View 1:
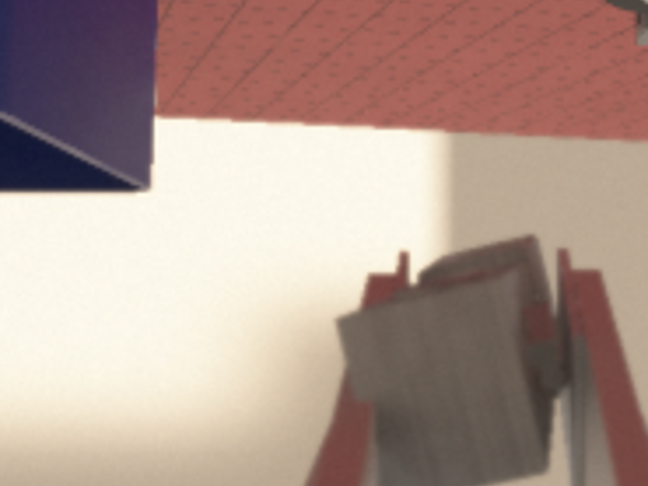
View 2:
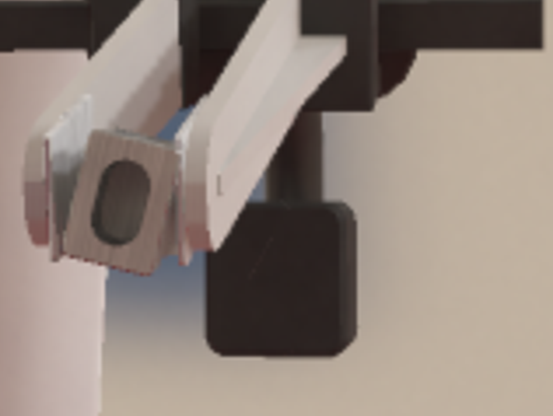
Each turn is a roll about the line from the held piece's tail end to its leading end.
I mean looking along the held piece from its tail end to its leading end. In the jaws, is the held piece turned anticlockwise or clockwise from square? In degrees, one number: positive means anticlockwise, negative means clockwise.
13

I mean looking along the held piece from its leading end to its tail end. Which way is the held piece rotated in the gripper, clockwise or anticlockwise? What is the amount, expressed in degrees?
Clockwise, 13°

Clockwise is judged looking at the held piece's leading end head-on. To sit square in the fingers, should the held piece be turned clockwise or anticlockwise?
Anticlockwise

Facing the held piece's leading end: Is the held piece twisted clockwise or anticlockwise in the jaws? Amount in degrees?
Clockwise, 13°
